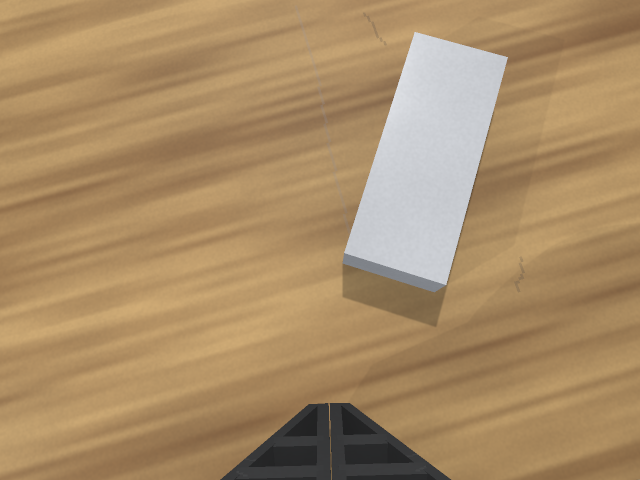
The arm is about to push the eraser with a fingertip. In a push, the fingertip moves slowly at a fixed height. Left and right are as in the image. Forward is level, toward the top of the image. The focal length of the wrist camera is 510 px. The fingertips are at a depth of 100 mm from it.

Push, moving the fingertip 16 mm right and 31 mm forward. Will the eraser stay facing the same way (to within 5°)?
Yes
